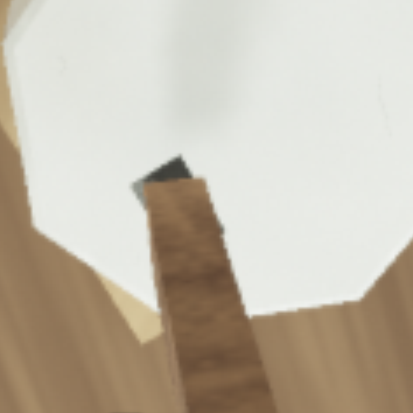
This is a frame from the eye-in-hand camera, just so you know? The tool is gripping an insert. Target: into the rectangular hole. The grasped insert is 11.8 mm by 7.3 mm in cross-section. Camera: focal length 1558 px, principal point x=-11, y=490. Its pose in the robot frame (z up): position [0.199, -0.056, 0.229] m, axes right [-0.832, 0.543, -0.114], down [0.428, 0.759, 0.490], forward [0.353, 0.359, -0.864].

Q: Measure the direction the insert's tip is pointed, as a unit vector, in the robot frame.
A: [0.08, -0.03, -1.00]
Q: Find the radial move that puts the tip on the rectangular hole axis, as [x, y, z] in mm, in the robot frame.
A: [0.1, 1.7, 0.0]
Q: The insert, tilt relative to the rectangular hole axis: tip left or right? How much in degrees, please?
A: 1 deg left
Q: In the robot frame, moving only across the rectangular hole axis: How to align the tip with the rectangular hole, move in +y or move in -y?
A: +y
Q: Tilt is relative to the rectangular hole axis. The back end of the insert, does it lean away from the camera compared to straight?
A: Yes
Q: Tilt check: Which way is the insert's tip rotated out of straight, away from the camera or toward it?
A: The tip is rotated 2° toward the camera.
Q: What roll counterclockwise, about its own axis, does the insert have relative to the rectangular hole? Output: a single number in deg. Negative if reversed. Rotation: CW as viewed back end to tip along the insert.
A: -25
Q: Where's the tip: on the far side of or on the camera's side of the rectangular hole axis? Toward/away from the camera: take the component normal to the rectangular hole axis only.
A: camera's side
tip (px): x=178, y=227
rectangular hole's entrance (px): x=178, y=208
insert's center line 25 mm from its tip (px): x=196, y=304
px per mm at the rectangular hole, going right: 7.9
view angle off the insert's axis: 20 deg
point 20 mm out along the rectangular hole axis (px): x=188, y=259
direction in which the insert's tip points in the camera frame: [0.03, -0.48, 0.88]
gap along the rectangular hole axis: 12.5 mm
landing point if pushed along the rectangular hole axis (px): x=172, y=197
